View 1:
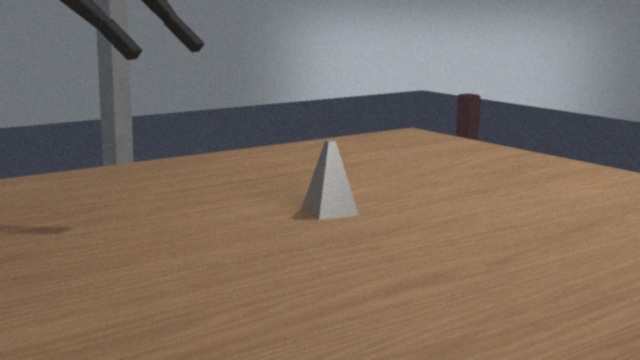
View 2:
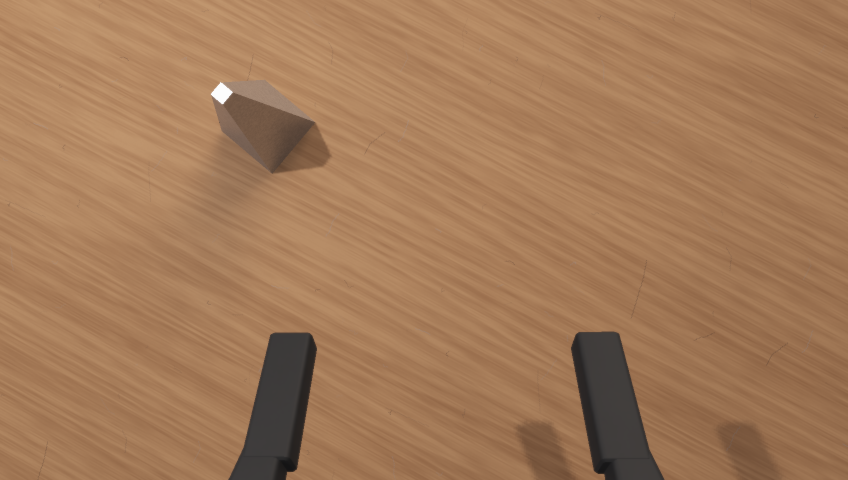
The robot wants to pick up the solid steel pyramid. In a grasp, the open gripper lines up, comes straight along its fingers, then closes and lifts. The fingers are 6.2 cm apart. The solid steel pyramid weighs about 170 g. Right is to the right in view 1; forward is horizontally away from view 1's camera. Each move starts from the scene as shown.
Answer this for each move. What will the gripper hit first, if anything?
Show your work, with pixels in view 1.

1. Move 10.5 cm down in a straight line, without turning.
Path of the gripper's tip: [168, 51] to [173, 206]
Height above the table: 11.9 cm to 1.4 cm
Nothing is in the way.
Answer: Nothing

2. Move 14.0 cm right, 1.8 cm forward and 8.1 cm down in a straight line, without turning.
Path of the gripper's tip: [168, 51] to [377, 168]
Height above the table: 11.9 cm to 3.8 cm
Nothing is in the way.
Answer: Nothing
